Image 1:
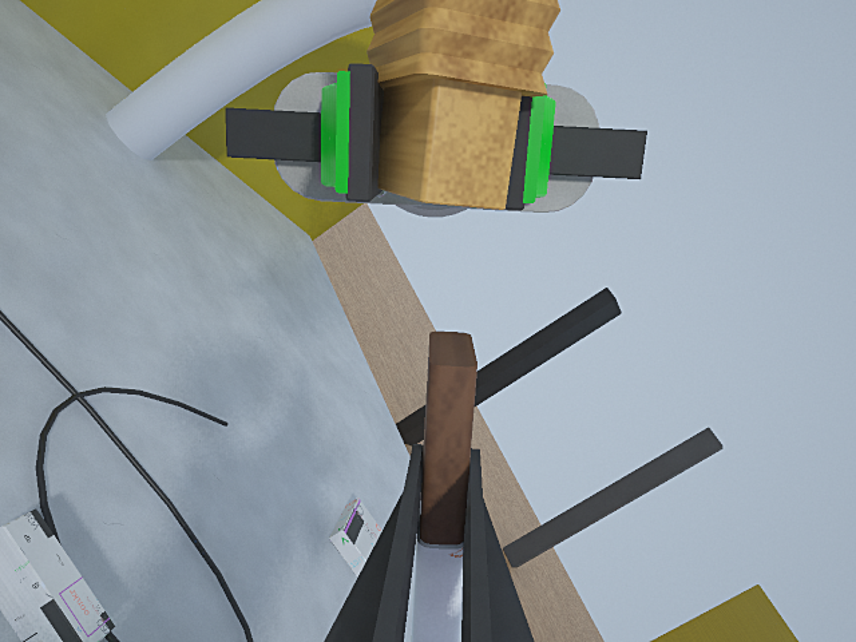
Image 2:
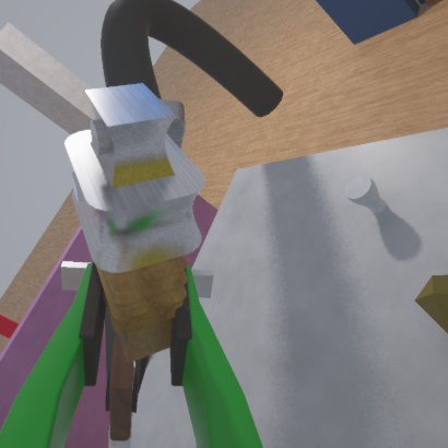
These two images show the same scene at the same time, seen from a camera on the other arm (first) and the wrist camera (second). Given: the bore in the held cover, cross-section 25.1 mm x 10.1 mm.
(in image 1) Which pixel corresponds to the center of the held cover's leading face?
[434, 197]
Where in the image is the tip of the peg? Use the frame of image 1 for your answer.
[451, 347]
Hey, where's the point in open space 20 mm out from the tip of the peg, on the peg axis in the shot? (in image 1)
[458, 253]
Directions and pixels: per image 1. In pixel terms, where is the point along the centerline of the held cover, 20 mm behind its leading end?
[446, 95]
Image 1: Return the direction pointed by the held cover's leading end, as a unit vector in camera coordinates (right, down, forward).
[-0.11, 0.96, 0.25]
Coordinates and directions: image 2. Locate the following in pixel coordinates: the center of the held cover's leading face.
[137, 319]
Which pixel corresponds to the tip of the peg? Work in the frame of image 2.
[122, 360]
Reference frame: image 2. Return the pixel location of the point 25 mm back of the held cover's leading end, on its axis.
[135, 273]
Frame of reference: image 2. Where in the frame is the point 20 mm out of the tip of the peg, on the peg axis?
[123, 329]
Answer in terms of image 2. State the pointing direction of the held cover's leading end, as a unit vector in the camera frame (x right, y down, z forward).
[-0.02, 0.88, 0.47]
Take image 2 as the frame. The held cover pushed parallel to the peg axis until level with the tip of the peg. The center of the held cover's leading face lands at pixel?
[134, 368]
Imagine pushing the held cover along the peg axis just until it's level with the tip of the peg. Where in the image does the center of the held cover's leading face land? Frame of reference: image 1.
[427, 341]
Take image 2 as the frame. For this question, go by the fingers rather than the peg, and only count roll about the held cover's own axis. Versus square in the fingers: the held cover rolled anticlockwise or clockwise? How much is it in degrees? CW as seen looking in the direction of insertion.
20 degrees anticlockwise
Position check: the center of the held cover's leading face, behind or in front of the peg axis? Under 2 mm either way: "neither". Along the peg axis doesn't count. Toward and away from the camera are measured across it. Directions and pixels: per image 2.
In front
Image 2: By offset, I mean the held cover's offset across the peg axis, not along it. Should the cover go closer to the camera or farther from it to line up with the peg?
Farther
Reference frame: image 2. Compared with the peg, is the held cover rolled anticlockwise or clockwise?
Anticlockwise
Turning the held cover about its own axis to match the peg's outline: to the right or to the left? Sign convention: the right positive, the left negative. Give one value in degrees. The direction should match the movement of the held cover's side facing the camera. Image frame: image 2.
-20
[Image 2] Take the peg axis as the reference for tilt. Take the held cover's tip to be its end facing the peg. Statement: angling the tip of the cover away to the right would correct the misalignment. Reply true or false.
false
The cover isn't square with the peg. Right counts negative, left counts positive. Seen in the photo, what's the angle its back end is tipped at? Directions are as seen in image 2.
4°
